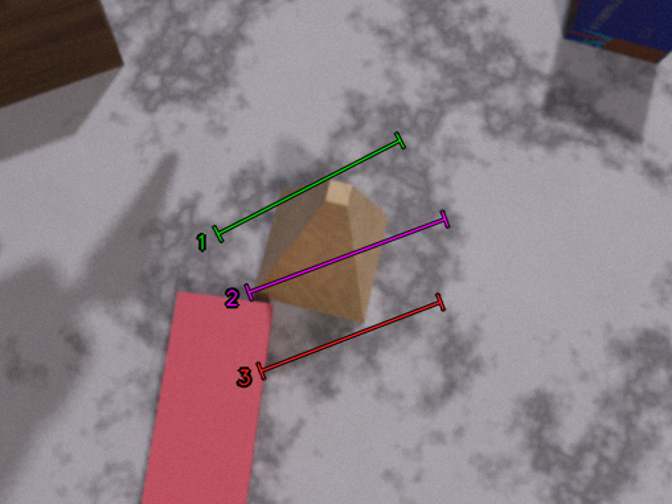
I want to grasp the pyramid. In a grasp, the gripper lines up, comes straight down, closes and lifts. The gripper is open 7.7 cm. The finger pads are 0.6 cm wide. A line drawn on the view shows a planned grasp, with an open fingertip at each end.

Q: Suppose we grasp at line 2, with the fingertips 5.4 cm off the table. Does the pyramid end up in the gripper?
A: No
